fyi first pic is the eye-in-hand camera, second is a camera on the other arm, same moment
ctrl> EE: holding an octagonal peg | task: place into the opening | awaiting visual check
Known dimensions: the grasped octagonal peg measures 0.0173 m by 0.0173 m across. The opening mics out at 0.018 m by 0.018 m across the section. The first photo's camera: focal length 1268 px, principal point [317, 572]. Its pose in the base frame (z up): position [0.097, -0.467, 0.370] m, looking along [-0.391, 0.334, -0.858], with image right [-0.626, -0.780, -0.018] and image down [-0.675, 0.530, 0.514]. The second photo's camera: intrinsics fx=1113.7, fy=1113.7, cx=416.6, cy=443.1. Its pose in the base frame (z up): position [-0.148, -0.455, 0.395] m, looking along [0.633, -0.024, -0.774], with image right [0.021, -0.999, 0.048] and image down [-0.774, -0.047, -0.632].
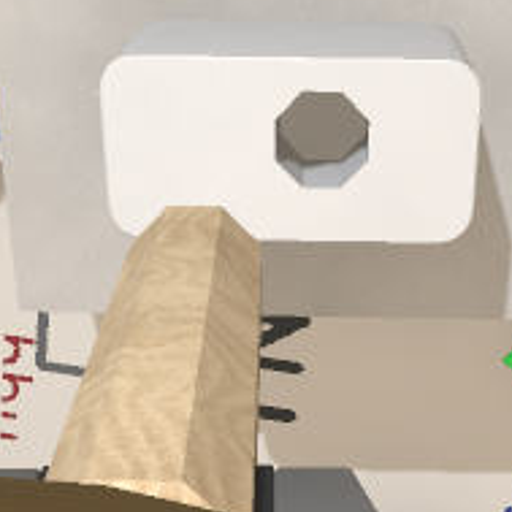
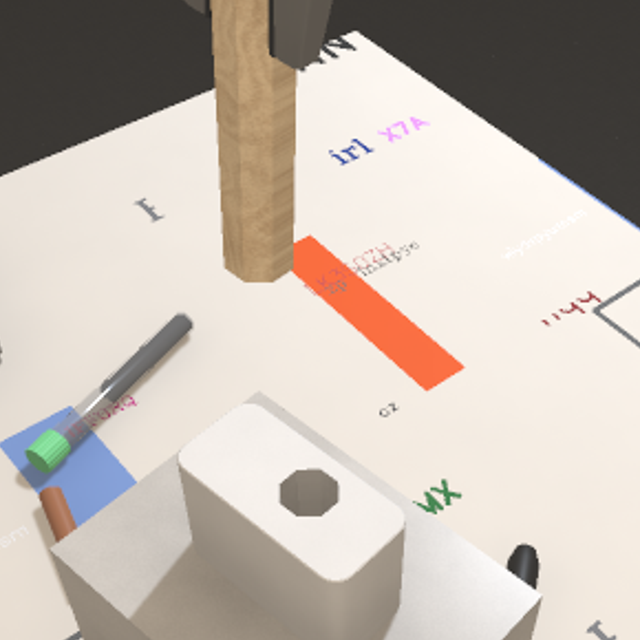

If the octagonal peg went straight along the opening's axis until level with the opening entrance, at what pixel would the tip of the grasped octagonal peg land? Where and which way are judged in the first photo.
[241, 134]
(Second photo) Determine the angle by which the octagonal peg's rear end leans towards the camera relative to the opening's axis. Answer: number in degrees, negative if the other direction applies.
1.1
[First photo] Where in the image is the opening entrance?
[321, 140]
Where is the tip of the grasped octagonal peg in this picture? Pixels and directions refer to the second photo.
[259, 261]
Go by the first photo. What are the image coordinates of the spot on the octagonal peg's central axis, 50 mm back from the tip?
[171, 411]
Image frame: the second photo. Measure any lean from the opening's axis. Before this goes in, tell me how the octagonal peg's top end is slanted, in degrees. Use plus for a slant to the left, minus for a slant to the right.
-2.8°
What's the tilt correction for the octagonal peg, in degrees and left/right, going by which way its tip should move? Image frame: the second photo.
2.8° right
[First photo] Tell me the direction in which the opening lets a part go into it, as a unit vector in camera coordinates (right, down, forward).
[0.02, -0.51, 0.86]
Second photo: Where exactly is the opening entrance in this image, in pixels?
[309, 492]
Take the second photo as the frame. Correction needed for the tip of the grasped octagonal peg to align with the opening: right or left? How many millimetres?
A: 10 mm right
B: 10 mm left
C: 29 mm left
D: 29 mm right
A
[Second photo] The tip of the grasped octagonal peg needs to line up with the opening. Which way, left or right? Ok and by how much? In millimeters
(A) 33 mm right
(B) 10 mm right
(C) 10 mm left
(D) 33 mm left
B
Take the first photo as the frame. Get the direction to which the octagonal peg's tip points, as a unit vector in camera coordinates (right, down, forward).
[-0.03, -0.49, 0.87]
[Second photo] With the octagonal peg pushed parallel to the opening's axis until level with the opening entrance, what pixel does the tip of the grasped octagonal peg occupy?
[275, 463]
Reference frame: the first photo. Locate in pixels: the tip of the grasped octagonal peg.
[197, 269]
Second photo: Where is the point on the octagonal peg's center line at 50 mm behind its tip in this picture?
[256, 91]
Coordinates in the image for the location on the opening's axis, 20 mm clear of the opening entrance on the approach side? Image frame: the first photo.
[320, 165]
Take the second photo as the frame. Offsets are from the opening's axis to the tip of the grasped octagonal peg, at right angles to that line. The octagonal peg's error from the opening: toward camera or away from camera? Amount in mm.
Away from camera, 12 mm.
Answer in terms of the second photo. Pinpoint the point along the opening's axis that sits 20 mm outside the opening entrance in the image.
[307, 451]
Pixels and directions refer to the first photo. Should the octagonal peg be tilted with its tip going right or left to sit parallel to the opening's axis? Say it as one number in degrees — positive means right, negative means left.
2.7
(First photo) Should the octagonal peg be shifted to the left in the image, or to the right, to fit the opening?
It should be shifted to the right.
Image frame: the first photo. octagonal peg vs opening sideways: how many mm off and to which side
15 mm, left
